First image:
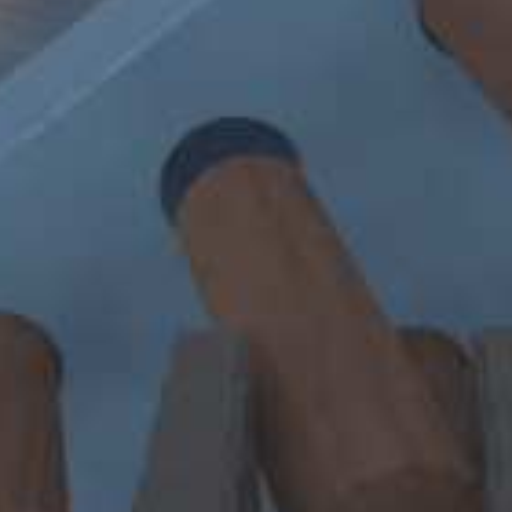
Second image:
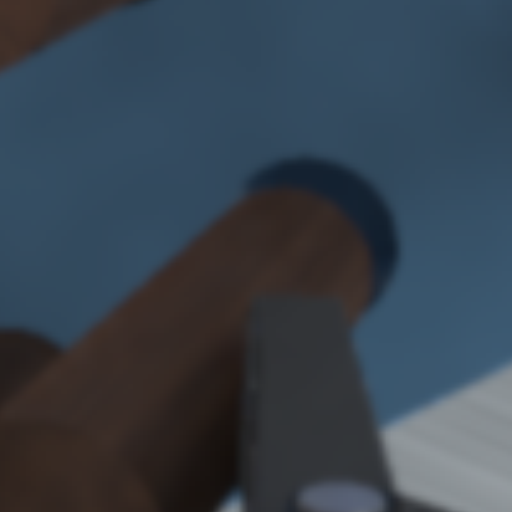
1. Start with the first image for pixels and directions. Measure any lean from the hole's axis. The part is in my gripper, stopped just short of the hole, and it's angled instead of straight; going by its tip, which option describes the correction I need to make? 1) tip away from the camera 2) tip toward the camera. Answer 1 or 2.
1
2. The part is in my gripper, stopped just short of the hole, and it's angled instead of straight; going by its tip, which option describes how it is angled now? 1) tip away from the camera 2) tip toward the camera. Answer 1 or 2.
2
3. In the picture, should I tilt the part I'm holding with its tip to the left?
No
